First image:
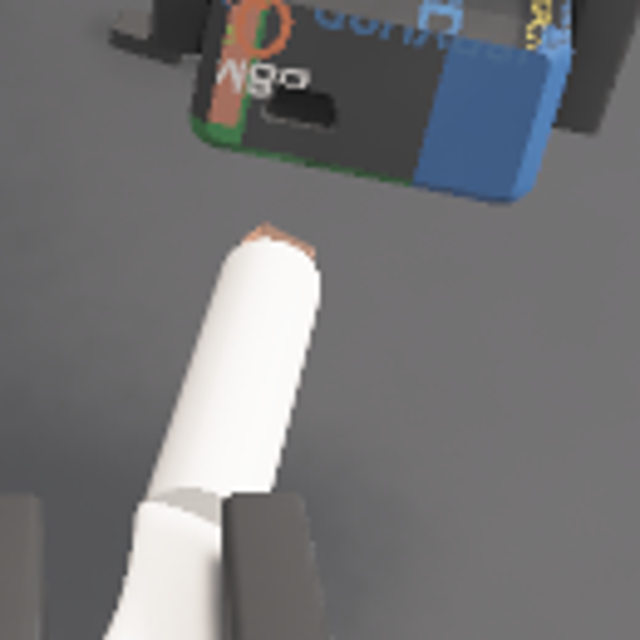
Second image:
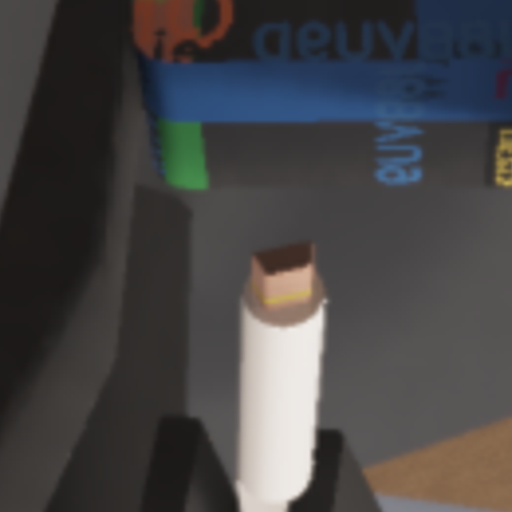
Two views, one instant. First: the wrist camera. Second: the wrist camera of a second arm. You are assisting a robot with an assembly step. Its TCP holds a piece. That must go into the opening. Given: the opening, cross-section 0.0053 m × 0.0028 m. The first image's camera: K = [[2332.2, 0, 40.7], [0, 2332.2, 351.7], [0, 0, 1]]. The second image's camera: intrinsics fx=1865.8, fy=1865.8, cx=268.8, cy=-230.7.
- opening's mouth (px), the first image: (301, 107)
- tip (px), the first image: (280, 248)
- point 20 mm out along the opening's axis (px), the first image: (279, 249)
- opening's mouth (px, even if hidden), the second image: (275, 78)
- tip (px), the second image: (285, 259)
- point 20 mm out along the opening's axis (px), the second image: (285, 224)
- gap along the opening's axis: 22 mm
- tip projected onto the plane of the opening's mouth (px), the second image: (275, 97)
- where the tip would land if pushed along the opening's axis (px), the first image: (305, 88)
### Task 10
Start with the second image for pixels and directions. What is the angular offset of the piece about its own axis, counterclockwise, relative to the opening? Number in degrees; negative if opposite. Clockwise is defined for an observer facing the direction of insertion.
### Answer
-16
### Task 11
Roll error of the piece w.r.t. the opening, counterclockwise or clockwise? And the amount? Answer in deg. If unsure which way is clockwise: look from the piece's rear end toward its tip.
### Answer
clockwise, 16°
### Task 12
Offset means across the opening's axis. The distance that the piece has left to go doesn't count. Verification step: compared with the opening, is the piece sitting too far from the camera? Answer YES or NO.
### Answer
NO
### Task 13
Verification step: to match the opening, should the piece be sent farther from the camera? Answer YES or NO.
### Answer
YES
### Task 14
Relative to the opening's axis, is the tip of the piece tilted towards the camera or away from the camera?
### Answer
away
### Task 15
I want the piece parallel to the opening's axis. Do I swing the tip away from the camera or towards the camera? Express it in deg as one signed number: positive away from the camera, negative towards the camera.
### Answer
-3
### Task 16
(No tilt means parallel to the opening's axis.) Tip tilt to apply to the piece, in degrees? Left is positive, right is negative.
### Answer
+4°
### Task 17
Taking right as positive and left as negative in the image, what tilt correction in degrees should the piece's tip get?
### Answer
-4°
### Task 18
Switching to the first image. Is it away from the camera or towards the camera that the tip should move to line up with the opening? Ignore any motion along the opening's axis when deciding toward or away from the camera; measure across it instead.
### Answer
away
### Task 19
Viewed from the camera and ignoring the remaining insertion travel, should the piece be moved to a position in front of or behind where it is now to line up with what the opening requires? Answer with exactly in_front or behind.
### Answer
behind
